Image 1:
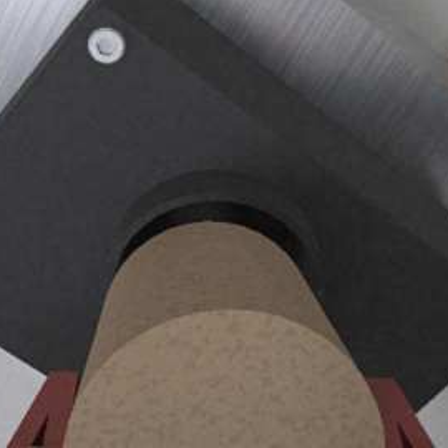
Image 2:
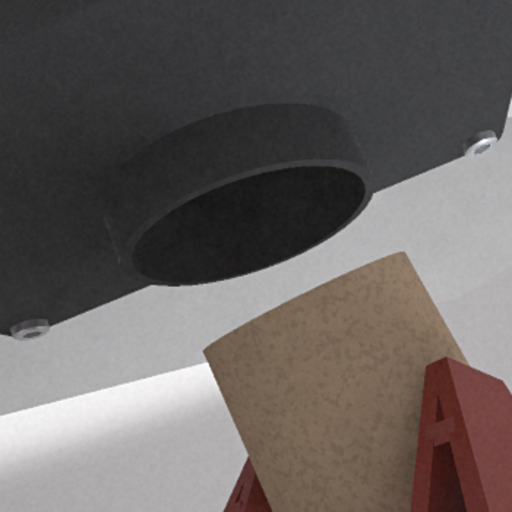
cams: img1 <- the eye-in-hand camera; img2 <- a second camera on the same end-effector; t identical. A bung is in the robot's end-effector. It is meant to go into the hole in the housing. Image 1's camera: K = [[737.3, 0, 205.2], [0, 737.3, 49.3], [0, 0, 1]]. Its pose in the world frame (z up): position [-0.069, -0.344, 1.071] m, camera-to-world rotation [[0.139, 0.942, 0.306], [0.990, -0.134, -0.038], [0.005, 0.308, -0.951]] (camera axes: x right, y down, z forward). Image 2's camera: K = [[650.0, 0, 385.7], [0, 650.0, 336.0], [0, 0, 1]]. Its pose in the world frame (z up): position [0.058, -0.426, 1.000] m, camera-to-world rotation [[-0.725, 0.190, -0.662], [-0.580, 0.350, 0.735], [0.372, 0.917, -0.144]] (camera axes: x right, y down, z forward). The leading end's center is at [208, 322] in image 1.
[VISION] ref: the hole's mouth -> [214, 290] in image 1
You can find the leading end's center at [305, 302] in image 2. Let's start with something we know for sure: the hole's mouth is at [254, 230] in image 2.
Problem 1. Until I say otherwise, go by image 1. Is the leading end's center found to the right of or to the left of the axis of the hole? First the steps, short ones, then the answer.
Leading end at [208, 322], hole at [214, 290]
Gap along the axis ≈ 12.1 mm
Pushed straight in, it lands at [207, 274]
Its miss has a component of 7.1 px to the left
Scale that way ≈ 5.98 px/mm
Offset = 7.1 / 5.98 = 1.2 mm
So: left
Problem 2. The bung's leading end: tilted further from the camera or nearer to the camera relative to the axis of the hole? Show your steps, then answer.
Leading end at [208, 322]
20 mm back along its center line: [217, 401]
If it were straight, that would be at [209, 428]
The difference has a component of 23.8 px nearer to the camera
At about 6.42 px/mm, that's 23.8 / 6.42 = 3.7 mm
Its rear end leans asin(3.7 / 20) = 11° that way, so its leading end points further from the camera
So: further
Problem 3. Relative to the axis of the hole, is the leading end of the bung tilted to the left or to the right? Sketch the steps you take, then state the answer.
Leading end at [208, 322]
20 mm back along its center line: [217, 401]
If it were straight, that would be at [209, 428]
The difference has a component of 9.1 px to the right
At about 8.03 px/mm, that's 9.1 / 8.03 = 1.1 mm
Its rear end leans asin(1.1 / 20) = 3° that way, so its leading end points to the left
So: left
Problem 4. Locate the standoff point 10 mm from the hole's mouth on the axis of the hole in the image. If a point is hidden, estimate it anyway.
[215, 330]
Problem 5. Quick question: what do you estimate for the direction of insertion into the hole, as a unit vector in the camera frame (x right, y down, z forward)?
[-0.01, -0.31, 0.95]
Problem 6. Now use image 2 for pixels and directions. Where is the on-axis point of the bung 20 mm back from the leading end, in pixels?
[368, 426]
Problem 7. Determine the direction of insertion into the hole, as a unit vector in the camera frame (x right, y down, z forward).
[-0.37, -0.92, 0.14]
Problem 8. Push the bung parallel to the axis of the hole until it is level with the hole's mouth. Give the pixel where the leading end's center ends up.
[276, 226]
